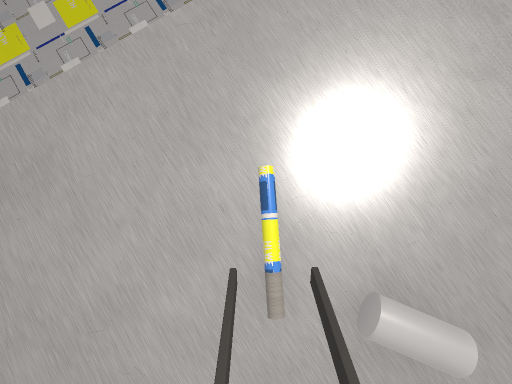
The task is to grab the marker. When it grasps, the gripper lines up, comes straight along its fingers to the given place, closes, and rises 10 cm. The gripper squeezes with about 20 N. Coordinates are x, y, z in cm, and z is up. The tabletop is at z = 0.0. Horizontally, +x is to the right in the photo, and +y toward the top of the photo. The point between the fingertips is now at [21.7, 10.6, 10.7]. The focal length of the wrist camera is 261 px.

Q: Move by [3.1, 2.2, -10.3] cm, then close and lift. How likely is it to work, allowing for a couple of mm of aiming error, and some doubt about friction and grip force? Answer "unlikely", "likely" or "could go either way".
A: unlikely

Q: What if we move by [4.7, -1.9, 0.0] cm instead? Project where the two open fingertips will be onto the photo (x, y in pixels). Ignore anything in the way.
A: [320, 311] and [395, 310]

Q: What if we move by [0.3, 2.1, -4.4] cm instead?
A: [246, 237] and [302, 236]

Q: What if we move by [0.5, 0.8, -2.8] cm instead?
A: [247, 256] and [309, 255]

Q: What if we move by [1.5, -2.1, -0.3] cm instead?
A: [262, 314] and [336, 313]

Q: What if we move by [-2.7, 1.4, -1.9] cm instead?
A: [197, 248] and [261, 247]

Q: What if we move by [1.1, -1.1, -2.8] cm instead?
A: [256, 286] and [318, 285]

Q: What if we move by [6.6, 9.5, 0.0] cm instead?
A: [343, 119] and [410, 118]

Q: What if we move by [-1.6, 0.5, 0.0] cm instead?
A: [208, 267] and [281, 266]
